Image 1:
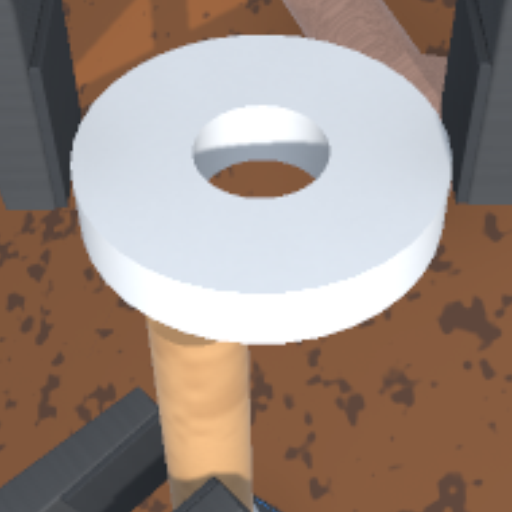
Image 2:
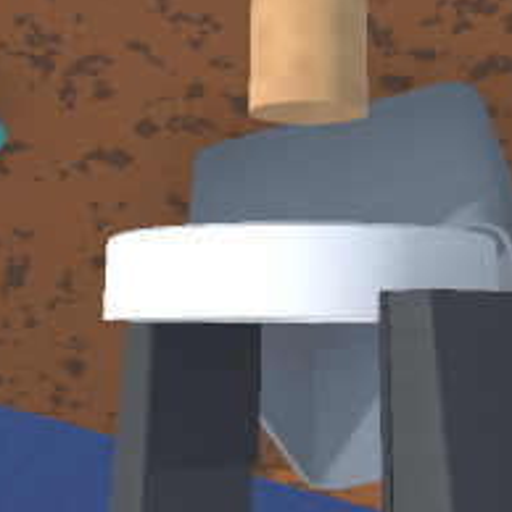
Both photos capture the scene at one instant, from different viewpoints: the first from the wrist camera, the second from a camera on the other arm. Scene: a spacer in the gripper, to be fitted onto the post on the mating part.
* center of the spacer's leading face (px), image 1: [261, 204]
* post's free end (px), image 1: [196, 306]
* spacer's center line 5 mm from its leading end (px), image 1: [261, 162]
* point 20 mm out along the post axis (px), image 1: [182, 142]
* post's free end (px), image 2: [308, 113]
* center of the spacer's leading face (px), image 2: [302, 240]
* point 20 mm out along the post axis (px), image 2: [308, 378]
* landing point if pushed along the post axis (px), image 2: [302, 129]
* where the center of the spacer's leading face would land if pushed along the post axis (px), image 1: [262, 274]
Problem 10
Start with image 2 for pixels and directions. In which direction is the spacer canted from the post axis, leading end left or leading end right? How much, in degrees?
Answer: 0°
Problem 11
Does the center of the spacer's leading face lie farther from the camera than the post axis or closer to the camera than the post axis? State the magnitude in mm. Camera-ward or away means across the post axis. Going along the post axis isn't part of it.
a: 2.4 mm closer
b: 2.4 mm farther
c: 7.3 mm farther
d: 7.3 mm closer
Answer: c
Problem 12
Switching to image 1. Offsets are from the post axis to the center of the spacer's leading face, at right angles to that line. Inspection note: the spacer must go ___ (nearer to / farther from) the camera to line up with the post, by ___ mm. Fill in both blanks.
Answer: Nearer to, 3.5 mm
